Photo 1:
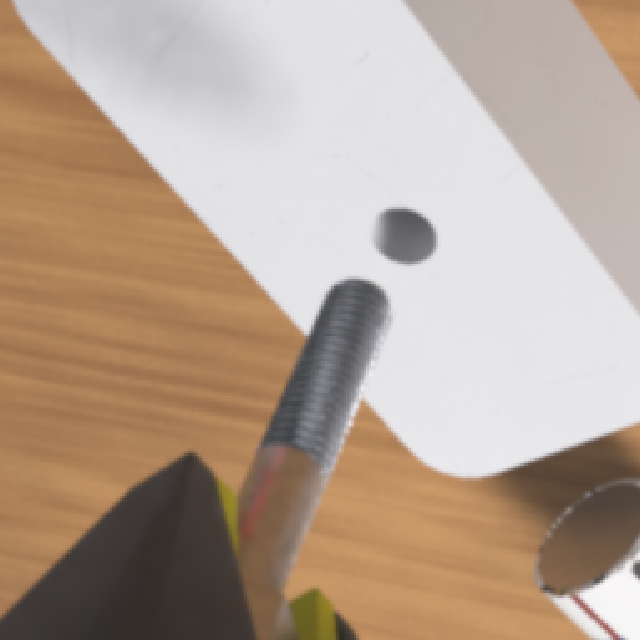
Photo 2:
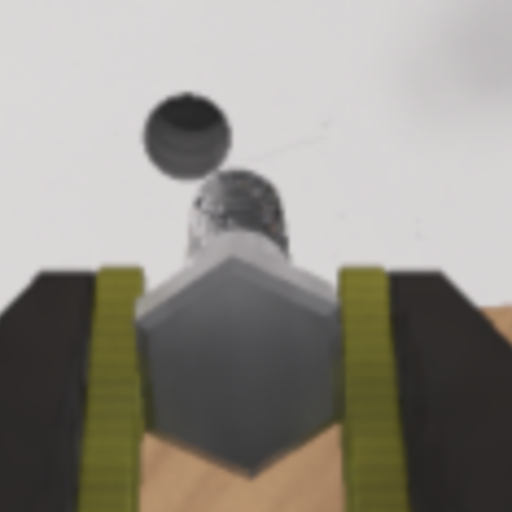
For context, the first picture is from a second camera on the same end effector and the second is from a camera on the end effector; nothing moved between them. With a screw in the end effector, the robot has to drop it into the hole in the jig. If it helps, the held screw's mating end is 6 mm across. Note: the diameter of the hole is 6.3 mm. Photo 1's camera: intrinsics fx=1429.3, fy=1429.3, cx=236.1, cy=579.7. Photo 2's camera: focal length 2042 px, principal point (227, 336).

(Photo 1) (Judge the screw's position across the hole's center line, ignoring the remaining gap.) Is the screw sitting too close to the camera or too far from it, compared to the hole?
Too close
